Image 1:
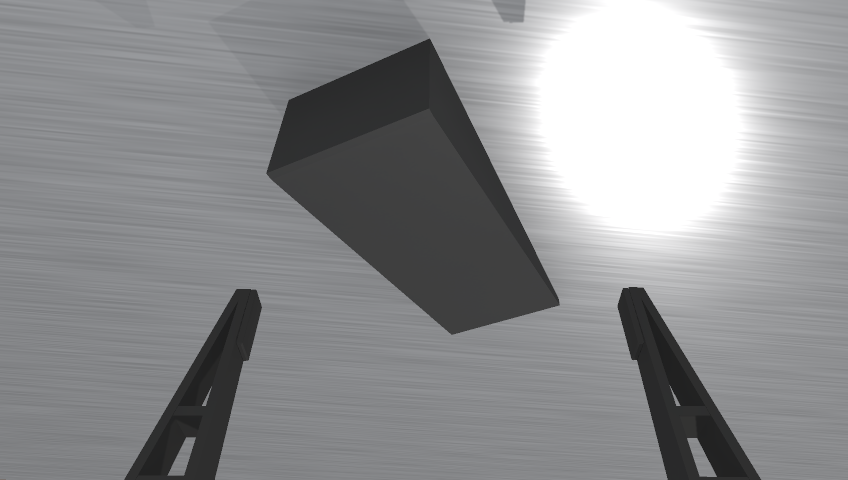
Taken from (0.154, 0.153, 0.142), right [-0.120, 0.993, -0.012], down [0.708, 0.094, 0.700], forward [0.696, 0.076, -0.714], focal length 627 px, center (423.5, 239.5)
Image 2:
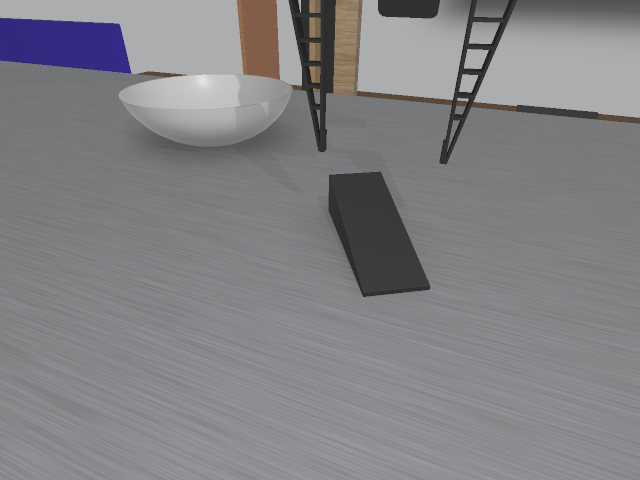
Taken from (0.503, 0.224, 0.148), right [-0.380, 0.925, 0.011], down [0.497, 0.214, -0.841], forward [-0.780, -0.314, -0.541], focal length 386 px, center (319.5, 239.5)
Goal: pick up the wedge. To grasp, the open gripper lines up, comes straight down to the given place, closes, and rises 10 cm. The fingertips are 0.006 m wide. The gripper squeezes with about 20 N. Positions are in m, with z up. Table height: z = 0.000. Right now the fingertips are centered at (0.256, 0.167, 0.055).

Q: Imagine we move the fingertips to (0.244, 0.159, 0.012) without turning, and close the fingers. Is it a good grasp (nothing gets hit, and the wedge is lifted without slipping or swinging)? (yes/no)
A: yes

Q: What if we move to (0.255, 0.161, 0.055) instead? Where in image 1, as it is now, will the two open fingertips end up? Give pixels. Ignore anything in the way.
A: (230, 292) and (592, 291)
